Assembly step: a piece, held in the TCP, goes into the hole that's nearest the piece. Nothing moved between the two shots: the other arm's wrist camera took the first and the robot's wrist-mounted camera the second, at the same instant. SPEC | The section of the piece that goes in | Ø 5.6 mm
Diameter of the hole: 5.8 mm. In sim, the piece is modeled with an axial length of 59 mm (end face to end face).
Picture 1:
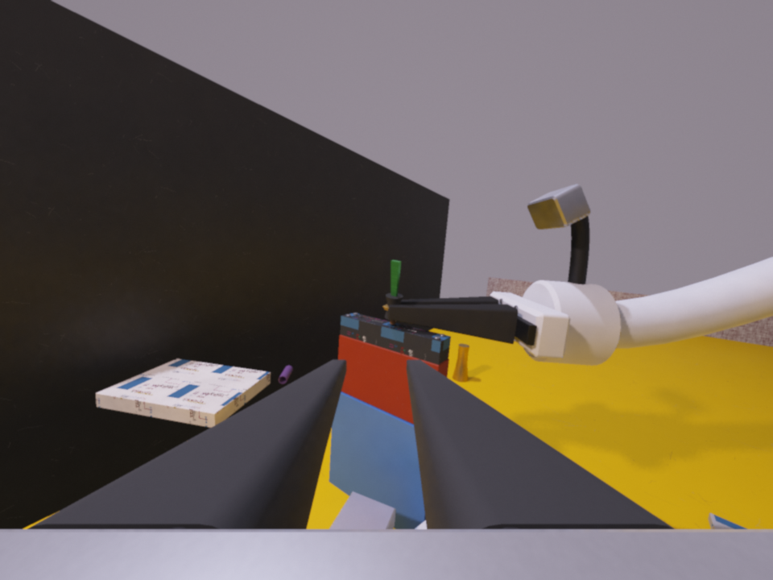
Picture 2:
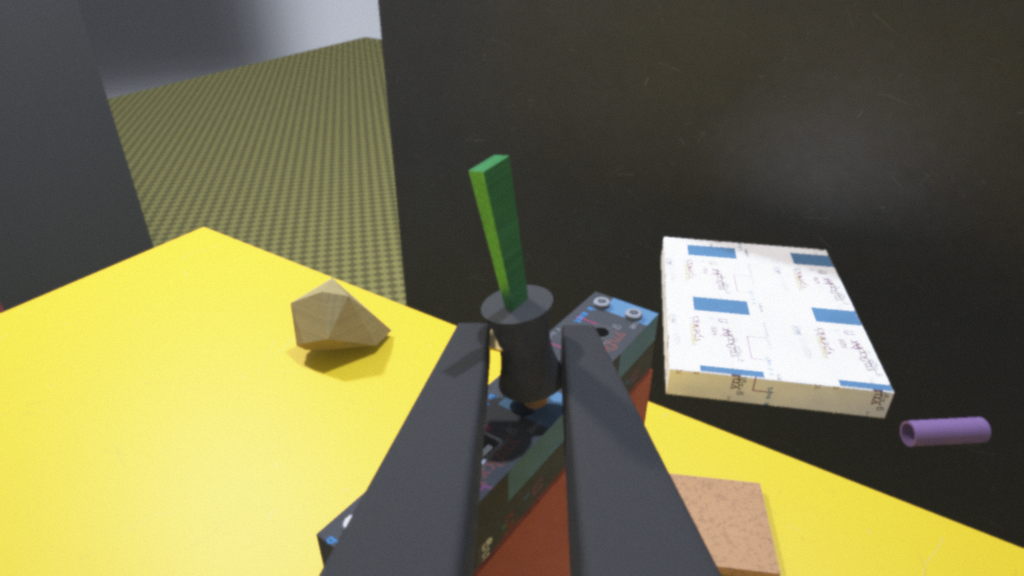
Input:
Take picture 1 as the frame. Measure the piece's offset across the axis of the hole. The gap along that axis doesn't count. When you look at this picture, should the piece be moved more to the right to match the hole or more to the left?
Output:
right
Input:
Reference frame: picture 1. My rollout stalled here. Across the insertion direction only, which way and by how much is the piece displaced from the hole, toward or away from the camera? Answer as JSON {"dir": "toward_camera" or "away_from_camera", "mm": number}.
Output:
{"dir": "away_from_camera", "mm": 3.0}
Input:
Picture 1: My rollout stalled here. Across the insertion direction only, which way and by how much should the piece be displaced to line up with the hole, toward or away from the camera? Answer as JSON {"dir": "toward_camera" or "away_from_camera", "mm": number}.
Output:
{"dir": "toward_camera", "mm": 3.0}
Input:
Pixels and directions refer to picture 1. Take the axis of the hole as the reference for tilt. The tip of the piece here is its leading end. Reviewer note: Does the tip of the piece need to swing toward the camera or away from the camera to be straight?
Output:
The tip needs to swing 10° toward the camera.
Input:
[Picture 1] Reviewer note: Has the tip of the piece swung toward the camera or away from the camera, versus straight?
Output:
The tip has swung 10° away from the camera.
